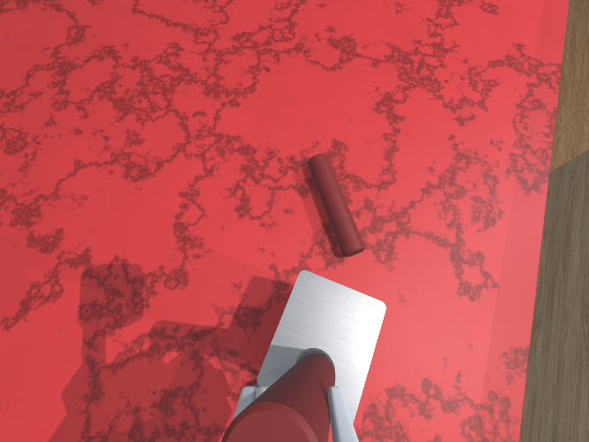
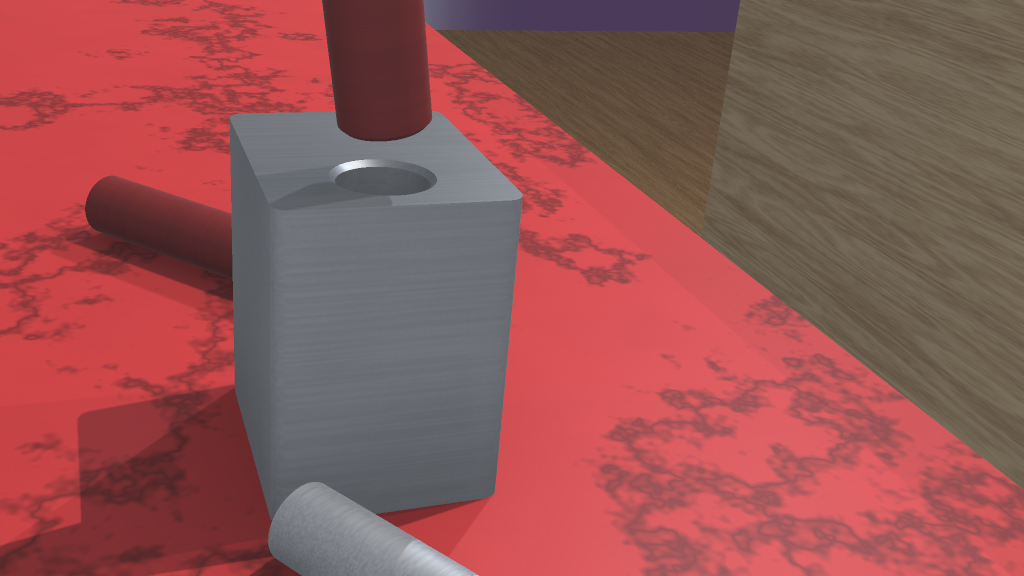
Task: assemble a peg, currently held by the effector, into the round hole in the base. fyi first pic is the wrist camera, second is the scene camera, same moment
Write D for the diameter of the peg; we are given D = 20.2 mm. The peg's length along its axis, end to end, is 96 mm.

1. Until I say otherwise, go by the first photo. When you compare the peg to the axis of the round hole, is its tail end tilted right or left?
left
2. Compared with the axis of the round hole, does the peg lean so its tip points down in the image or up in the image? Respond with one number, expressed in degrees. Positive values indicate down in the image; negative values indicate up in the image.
0
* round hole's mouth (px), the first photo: [313, 371]
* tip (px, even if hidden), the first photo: [315, 375]
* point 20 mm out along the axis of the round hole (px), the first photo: [316, 378]
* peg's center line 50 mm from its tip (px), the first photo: [301, 401]
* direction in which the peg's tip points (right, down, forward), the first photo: [0.16, 0.33, 0.93]
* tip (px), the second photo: [385, 124]
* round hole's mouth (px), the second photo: [383, 176]
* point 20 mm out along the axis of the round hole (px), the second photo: [386, 86]
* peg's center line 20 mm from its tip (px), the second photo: [376, 33]
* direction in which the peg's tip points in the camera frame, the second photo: [0.03, 0.85, 0.52]
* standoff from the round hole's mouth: 11.7 mm
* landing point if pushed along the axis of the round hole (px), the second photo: [383, 176]
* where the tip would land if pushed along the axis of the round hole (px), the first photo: [313, 371]
